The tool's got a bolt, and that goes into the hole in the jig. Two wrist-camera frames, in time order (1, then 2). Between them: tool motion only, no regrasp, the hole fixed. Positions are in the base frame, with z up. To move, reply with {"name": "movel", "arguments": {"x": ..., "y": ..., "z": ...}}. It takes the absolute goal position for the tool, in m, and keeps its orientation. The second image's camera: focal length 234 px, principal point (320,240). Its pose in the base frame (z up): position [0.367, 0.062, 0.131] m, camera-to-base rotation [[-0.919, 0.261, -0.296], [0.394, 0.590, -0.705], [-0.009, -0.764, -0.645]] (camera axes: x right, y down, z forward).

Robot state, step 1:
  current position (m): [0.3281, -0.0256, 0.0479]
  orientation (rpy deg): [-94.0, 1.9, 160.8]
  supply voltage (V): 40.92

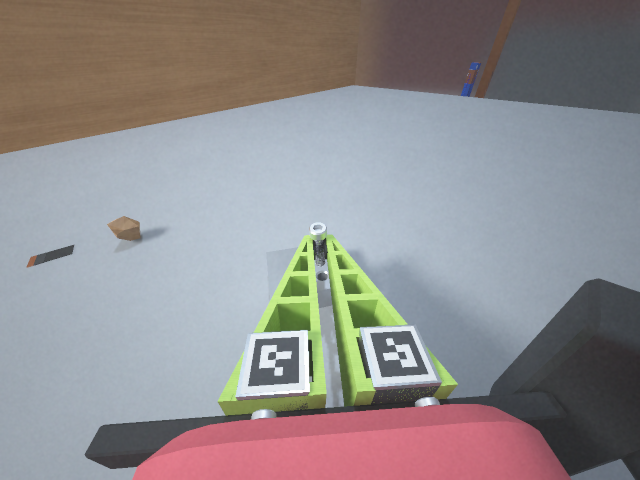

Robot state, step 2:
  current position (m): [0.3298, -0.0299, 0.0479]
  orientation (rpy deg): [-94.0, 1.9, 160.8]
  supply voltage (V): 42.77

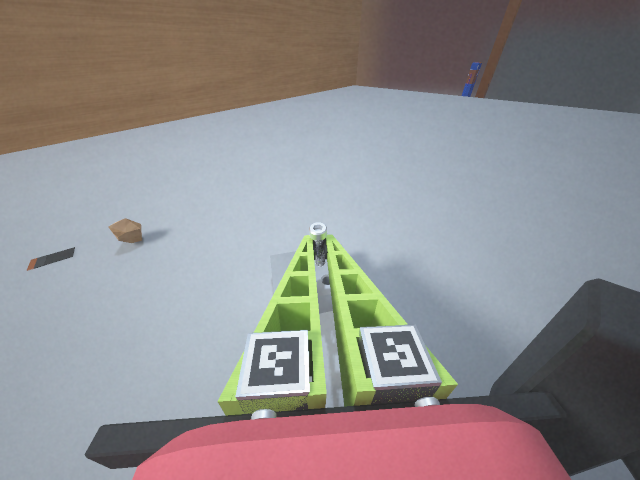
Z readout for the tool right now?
0.0479
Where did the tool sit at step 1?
[0.3281, -0.0256, 0.0479]
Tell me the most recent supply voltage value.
42.77 V
